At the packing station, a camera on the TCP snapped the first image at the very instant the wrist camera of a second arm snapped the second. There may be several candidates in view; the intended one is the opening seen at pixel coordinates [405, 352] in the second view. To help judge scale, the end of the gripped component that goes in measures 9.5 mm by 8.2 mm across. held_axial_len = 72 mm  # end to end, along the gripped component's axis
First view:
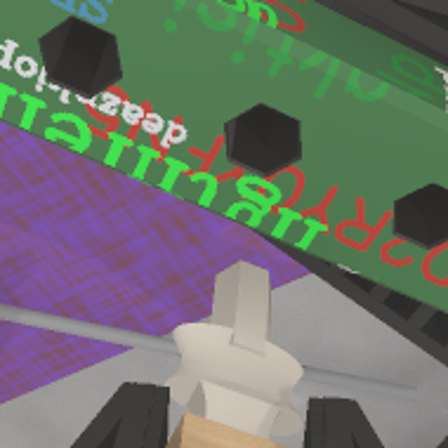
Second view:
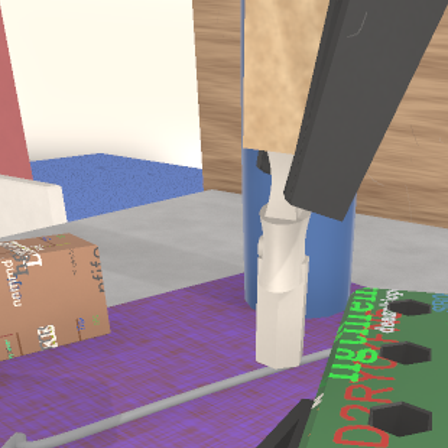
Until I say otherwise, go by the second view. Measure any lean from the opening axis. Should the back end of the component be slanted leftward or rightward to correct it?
It should be slanted leftward.

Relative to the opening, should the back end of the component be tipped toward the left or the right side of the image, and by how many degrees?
Toward the left side, 3.6 degrees

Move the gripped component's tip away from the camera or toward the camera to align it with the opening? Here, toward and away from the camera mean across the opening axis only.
Away

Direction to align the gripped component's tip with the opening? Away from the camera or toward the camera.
Away

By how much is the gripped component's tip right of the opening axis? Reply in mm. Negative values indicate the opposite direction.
-24.6

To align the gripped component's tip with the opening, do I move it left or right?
Right

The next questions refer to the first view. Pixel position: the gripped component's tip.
(244, 283)

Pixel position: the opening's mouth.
(263, 141)

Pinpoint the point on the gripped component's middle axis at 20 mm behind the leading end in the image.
(237, 369)

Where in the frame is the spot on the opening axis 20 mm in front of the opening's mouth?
(252, 231)

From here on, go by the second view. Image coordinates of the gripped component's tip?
(279, 358)

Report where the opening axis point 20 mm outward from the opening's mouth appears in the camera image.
(414, 253)

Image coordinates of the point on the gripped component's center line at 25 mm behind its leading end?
(285, 225)

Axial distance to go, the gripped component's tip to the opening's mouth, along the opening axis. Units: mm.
0.4 mm

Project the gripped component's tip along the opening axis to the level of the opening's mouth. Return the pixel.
(279, 360)

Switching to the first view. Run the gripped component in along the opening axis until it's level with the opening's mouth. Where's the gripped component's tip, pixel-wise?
(244, 282)

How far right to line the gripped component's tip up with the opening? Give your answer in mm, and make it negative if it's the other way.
0.3
